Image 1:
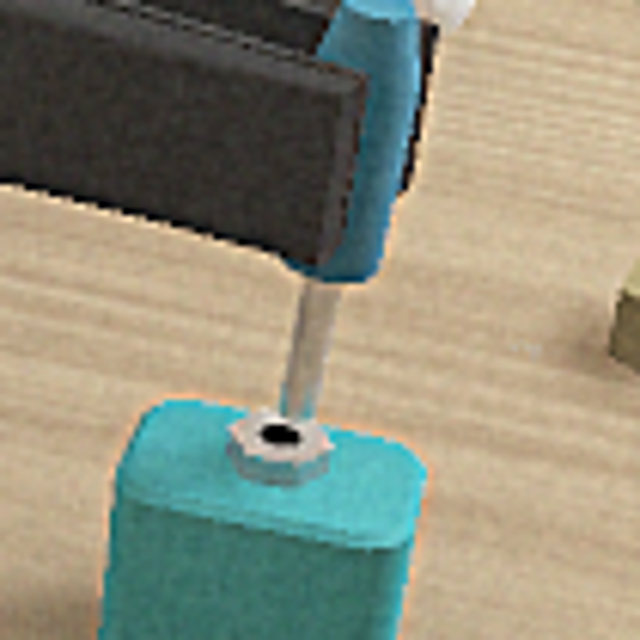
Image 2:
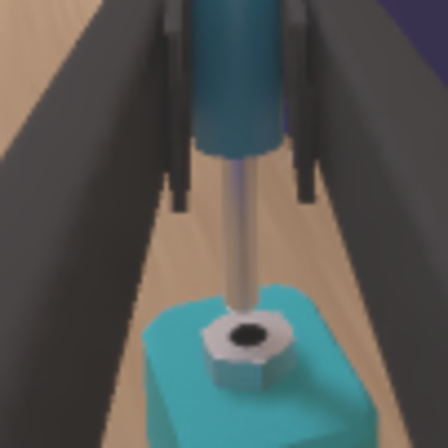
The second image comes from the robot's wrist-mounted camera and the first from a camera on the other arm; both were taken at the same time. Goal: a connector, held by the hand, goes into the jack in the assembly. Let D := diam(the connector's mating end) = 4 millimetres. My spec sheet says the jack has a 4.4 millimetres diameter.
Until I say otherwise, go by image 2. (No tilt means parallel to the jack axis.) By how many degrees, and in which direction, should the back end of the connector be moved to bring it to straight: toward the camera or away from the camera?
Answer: 4°, toward the camera
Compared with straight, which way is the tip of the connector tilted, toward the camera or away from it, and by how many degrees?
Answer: Toward the camera, 4°
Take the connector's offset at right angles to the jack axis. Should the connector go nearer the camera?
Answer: Yes
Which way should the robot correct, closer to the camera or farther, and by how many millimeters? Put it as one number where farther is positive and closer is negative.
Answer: -1 mm
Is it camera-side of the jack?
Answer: No.
